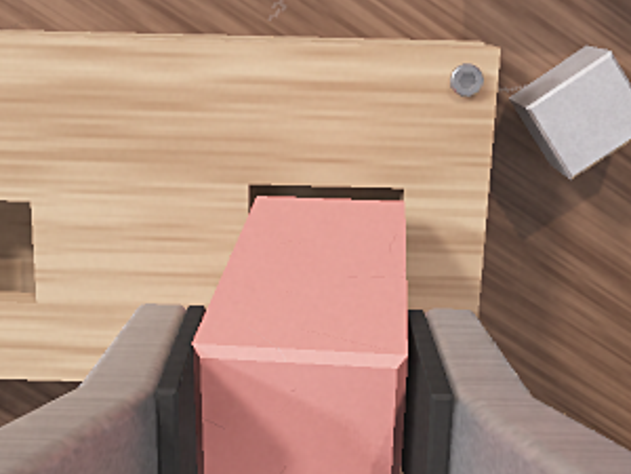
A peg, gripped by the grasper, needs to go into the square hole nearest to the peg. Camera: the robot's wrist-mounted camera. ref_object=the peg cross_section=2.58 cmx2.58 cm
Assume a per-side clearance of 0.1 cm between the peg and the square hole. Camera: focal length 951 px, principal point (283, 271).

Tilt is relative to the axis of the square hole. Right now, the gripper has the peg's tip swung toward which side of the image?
Right

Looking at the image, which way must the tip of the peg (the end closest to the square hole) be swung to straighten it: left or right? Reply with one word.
left

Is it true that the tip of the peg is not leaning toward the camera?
No

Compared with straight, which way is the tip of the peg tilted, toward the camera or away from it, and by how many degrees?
Toward the camera, 6°

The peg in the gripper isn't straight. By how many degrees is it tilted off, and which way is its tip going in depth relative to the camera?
6°, tip toward the camera

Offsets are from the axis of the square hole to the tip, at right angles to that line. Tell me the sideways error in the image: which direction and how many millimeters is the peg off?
Right, 1.0 mm

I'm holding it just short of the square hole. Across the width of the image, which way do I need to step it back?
To the left.
